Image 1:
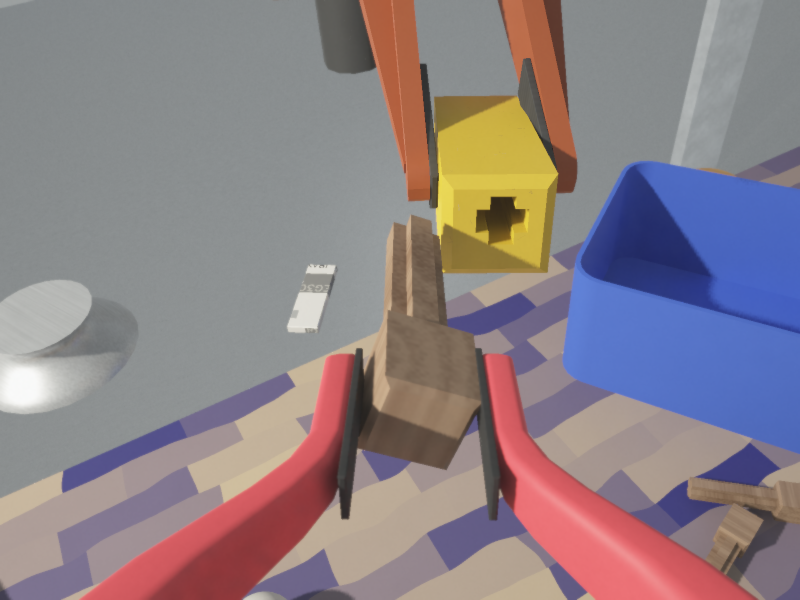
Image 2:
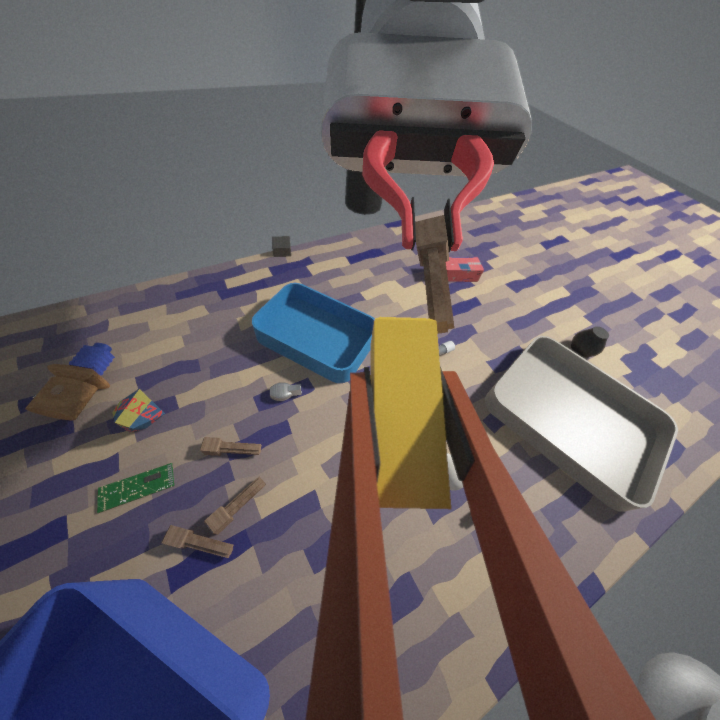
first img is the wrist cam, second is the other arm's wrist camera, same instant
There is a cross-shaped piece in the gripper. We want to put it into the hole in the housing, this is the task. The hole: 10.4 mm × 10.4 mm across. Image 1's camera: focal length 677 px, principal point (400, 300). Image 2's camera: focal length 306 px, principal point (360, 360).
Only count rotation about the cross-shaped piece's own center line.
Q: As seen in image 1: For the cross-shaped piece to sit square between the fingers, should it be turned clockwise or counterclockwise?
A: Counterclockwise
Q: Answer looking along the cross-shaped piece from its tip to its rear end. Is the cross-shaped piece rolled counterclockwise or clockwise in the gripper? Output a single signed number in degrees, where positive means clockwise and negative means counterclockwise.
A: -19.6
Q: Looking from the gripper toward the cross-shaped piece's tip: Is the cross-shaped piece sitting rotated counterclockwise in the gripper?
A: No
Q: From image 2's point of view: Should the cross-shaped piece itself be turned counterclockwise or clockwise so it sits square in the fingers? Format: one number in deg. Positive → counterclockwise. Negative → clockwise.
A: -19.6
